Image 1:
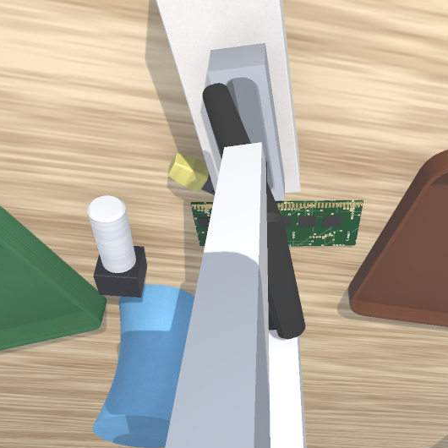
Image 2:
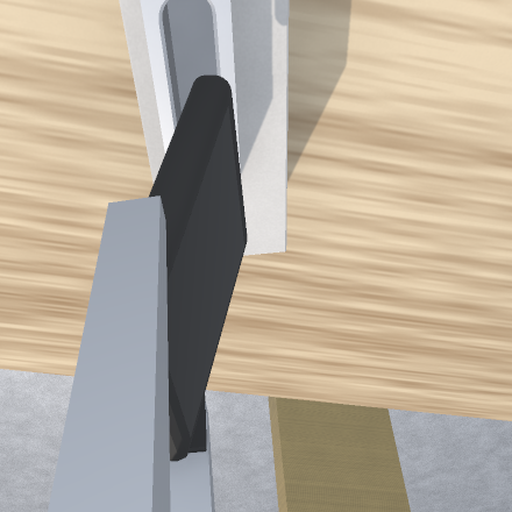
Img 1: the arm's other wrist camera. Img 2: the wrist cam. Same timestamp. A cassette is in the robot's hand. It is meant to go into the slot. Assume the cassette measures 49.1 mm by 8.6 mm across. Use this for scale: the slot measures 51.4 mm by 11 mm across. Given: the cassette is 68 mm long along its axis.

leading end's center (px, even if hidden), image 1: [231, 150]
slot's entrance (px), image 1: [251, 144]
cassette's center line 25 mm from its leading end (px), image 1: [246, 191]
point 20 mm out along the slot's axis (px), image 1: [249, 179]
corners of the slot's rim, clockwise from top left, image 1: [222, 82], [254, 78], [274, 193], [248, 196]
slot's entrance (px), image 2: [197, 110]
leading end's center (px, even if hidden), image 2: [224, 168]
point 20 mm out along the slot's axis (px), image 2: [198, 160]
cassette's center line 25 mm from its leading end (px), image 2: [199, 243]
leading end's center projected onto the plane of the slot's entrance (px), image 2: [222, 137]
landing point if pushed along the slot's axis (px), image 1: [232, 127]

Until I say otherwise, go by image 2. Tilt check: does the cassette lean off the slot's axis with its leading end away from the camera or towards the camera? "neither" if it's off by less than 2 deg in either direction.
towards

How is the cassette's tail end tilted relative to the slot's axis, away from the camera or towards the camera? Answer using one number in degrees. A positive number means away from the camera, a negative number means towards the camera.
5

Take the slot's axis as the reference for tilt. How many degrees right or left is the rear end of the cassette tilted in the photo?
15° left.

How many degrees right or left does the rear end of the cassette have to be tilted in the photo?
15° right.

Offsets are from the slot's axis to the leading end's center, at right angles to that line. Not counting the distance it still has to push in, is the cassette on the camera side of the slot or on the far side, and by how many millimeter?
On the far side, 7.6 mm.

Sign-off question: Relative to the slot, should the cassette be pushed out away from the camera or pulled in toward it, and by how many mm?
In toward the camera, 7.6 mm

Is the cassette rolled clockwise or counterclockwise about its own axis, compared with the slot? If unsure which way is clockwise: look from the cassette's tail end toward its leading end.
counterclockwise

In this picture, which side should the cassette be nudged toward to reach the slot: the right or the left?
It should be nudged toward the left.

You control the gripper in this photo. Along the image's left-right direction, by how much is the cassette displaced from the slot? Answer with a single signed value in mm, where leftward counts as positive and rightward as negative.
-5.8 mm

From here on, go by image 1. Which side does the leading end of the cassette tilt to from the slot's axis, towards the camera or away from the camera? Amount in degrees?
8 deg away

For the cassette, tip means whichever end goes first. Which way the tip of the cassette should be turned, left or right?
It should be turned to the right.
